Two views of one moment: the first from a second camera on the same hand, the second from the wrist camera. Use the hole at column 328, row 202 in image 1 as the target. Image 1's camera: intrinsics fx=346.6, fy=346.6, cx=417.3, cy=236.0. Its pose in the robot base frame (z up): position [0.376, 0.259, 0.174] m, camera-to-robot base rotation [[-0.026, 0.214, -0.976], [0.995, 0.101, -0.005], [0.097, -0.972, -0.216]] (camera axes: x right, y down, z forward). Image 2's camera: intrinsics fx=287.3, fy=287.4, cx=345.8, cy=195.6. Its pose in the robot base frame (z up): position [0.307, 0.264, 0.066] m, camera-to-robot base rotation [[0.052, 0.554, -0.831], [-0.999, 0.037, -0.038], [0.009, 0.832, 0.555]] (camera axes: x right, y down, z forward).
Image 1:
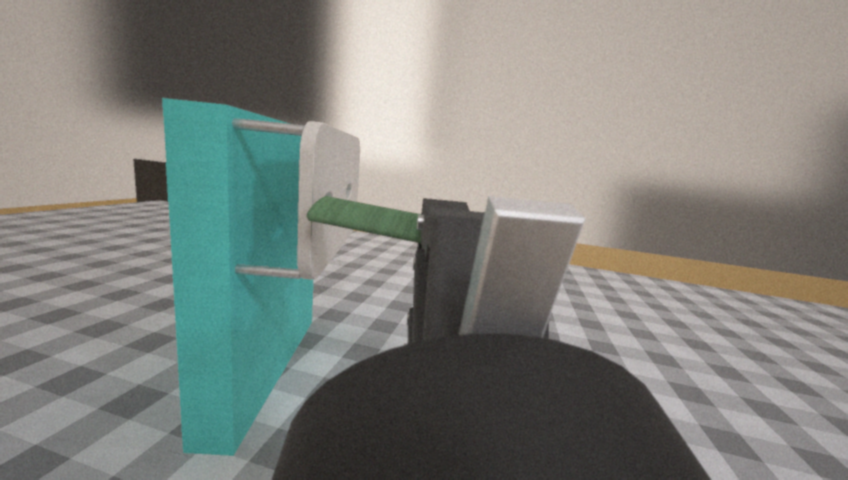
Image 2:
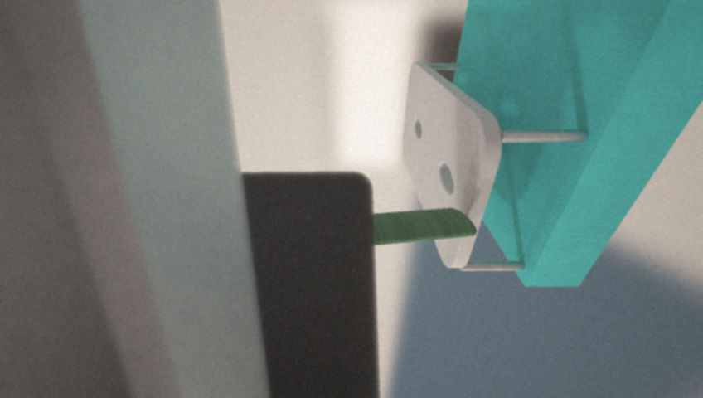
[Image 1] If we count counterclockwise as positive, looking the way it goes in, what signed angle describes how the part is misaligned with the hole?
15°
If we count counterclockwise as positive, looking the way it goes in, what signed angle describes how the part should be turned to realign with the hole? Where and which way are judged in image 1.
-15°
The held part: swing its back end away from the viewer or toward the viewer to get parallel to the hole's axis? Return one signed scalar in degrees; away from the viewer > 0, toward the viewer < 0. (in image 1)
11
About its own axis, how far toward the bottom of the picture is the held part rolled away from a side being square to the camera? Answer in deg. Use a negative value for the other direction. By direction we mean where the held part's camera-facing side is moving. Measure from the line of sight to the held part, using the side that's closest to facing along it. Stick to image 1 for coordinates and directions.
27
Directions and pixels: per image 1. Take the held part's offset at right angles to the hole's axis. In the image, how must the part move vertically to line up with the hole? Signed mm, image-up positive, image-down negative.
+3.1 mm
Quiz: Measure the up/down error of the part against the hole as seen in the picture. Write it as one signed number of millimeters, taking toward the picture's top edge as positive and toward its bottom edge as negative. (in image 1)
-3.1 mm
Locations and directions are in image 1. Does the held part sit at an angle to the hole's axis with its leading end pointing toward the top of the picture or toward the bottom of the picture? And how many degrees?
Up, 5 degrees
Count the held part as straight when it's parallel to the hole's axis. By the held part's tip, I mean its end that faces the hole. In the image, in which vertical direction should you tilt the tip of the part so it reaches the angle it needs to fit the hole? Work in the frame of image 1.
Down
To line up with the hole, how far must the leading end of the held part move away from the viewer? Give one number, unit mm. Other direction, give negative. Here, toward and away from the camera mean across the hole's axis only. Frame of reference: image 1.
34.7
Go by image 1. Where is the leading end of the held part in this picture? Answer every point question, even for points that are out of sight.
(316, 207)
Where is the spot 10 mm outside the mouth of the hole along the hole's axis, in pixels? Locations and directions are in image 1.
(345, 204)
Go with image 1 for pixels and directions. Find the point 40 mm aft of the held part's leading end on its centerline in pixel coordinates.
(396, 223)
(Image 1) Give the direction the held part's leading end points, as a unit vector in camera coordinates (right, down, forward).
[-0.97, -0.19, 0.13]
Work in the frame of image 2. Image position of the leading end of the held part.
(461, 221)
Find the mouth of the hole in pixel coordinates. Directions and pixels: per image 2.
(445, 177)
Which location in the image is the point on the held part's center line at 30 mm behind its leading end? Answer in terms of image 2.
(397, 226)
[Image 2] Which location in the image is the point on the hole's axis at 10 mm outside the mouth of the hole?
(427, 177)
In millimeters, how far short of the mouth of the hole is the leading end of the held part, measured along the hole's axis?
2.4 mm
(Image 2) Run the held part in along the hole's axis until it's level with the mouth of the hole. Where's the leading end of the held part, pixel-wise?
(467, 221)
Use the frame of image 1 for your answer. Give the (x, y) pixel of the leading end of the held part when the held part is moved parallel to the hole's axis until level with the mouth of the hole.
(312, 207)
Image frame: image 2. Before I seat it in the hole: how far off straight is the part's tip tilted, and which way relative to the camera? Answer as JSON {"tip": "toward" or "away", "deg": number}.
{"tip": "away", "deg": 12}
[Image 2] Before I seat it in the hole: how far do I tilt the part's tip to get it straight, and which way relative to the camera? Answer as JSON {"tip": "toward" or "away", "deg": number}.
{"tip": "toward", "deg": 12}
